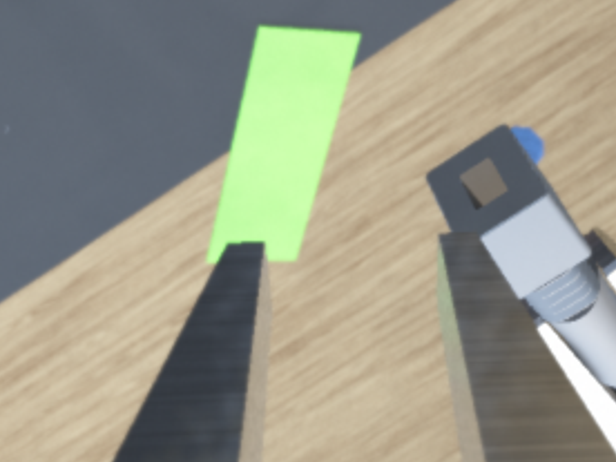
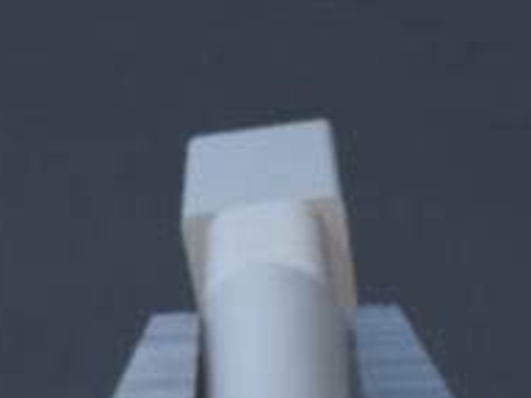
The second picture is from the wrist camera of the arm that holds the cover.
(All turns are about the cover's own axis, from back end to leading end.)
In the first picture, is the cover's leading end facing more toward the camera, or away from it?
Toward
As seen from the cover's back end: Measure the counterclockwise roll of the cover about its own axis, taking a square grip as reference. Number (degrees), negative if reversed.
6.1
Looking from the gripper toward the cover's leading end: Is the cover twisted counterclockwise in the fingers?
Yes
